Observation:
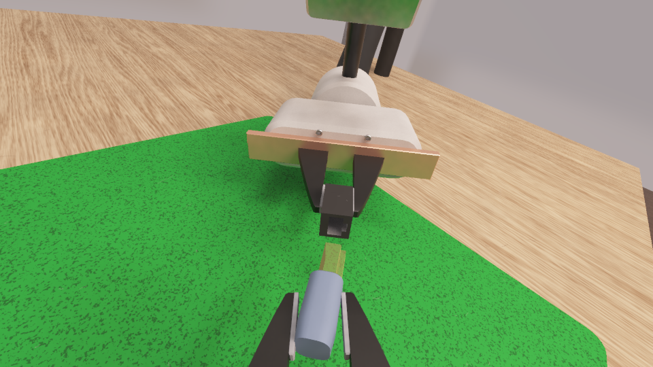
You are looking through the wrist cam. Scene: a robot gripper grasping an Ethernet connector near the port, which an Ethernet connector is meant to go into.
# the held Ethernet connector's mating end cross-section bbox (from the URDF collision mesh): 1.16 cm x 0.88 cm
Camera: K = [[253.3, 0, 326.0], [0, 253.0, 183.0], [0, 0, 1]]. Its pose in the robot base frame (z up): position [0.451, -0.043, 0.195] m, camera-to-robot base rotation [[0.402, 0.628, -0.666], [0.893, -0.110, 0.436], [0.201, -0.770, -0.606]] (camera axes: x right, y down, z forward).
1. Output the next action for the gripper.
Swing the Ethernet connector's back end 6° to the right, pivoting on its tip. Twist it 4° clockwise, as seen from its back end. Then guide it straight in.
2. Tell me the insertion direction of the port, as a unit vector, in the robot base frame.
[-0.87, 0.49, -0.02]
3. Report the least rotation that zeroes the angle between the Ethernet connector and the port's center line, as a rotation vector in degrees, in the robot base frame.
[-1, -1, 6]
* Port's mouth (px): (335,226)
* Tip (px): (333,252)
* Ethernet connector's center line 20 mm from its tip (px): (323,294)
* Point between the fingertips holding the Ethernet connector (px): (319,295)
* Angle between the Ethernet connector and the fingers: 12°
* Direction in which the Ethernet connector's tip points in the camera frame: [0.19, -0.57, 0.80]
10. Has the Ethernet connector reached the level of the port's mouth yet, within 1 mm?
No
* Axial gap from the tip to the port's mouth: 15.3 mm
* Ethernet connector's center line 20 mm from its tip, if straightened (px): (329,295)
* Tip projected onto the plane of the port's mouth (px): (335,226)
